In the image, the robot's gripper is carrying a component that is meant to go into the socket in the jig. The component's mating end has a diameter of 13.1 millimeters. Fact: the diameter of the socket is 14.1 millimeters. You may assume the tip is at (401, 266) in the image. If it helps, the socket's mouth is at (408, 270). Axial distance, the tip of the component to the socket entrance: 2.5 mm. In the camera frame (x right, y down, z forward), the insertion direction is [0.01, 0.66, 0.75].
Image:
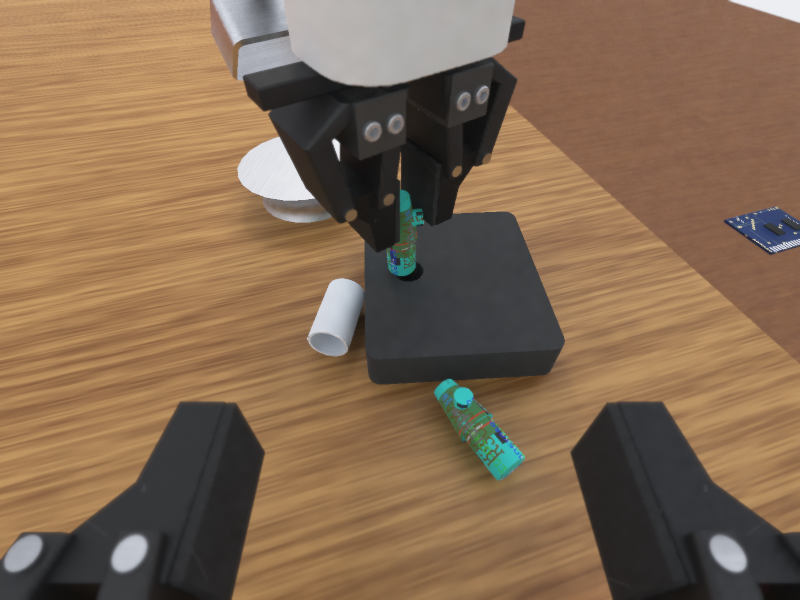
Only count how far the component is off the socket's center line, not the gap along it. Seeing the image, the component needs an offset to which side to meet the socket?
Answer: The right
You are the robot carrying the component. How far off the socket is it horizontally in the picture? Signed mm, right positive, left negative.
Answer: -3.1 mm
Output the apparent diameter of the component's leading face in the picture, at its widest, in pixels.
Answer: 26 px
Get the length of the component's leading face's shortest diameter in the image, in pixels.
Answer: 18 px
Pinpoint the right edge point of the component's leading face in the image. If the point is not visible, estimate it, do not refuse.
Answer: (414, 266)
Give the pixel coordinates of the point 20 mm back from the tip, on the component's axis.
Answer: (400, 234)
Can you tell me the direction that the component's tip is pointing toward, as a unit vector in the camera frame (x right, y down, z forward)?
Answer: [0.04, 0.64, 0.76]
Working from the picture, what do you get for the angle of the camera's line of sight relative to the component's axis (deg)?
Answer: 45°
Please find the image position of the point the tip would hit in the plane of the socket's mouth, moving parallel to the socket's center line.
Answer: (401, 270)
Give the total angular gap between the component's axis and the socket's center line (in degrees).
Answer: 3°
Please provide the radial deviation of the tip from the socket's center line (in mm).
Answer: 3.1 mm
